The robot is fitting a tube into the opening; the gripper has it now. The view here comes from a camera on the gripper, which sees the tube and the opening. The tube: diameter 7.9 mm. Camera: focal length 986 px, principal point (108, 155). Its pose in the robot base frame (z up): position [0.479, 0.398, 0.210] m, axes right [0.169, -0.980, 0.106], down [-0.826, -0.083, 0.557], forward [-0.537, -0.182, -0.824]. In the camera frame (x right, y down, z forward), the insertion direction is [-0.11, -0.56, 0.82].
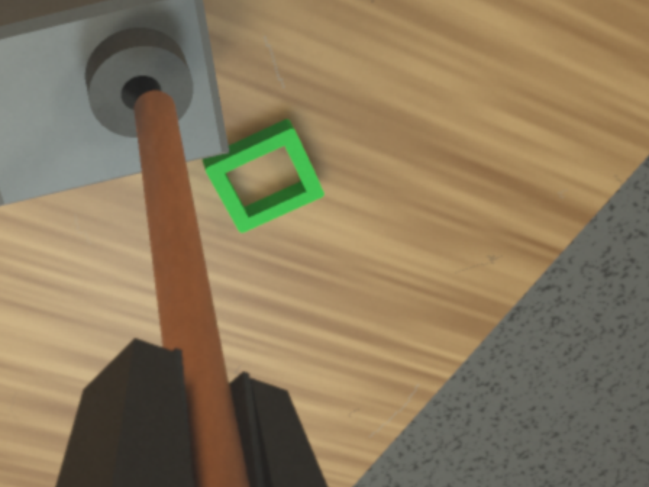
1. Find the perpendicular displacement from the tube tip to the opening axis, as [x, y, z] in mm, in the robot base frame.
[-2.4, 0.8, 0.0]
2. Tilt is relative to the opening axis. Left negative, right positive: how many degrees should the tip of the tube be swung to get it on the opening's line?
-3.3°
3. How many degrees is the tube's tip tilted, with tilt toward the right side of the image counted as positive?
3.3°
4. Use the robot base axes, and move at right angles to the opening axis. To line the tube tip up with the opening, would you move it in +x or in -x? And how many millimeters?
2.4 mm -x
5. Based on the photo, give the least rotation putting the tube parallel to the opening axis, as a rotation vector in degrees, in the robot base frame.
[4, -1, 0]
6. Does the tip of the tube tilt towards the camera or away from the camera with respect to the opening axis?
away
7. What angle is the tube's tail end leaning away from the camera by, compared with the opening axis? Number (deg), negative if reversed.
-3.1
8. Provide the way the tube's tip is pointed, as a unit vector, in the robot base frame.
[-0.03, -0.07, -1.00]
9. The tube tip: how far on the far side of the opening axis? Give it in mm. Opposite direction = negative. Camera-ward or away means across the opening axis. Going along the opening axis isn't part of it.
-1.8
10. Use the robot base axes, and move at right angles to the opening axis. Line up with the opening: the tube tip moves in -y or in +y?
+y
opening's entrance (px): (141, 93)
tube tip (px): (154, 109)
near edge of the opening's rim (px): (136, 76)
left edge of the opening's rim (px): (121, 98)
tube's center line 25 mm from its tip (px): (166, 181)
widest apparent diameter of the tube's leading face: 41 px
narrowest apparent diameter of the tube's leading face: 36 px
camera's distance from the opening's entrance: 19.7 cm
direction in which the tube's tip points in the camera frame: [-0.04, -0.53, 0.85]
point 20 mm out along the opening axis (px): (155, 148)
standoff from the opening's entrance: 9.7 mm
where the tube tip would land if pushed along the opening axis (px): (147, 83)
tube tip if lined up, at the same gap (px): (148, 119)
